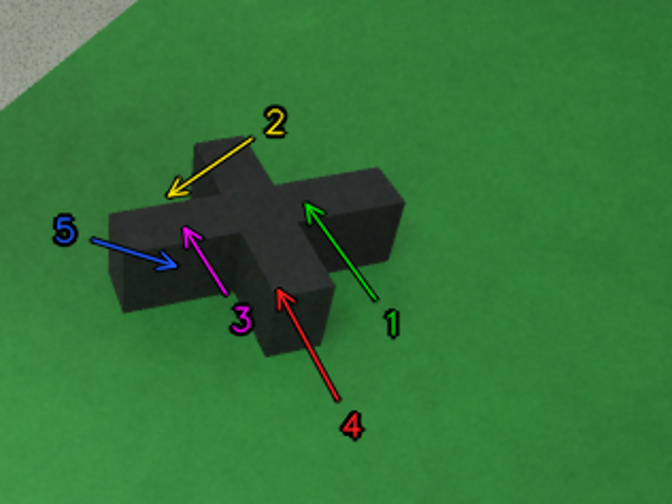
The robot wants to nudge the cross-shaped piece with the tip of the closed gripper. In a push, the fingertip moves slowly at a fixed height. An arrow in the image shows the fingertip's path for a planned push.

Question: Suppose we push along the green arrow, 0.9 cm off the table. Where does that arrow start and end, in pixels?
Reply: From (375, 299) to (306, 204)

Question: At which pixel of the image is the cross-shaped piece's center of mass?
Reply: (253, 238)

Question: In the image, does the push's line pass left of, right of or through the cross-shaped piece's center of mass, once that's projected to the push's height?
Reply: Right of it

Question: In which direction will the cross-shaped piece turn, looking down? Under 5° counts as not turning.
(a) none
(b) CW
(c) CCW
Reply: c
